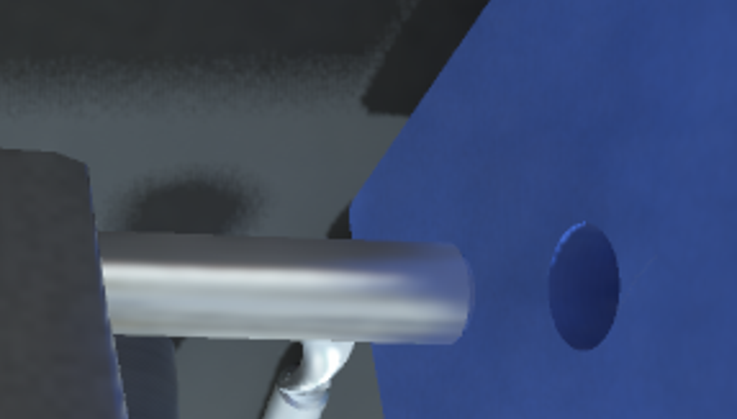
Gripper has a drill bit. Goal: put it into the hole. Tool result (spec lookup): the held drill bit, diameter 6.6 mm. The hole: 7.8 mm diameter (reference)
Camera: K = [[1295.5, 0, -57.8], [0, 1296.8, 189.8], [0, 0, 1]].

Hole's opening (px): (582, 286)
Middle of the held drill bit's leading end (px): (456, 293)
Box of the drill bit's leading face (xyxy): [439, 253, 475, 334]
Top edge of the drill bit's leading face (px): (457, 253)
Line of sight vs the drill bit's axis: 66.3°
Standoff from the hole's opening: 5.6 mm
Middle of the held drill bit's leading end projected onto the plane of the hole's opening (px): (540, 297)

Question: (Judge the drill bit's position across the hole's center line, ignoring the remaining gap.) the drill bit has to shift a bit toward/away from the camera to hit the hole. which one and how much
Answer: toward, 4.8 mm

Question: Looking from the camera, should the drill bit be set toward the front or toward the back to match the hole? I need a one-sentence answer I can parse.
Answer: It should be set toward the front.

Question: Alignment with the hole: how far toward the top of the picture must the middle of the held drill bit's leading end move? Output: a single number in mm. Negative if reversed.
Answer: 0.8

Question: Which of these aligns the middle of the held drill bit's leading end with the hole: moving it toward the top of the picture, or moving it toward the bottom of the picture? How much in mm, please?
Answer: Up, 0.8 mm
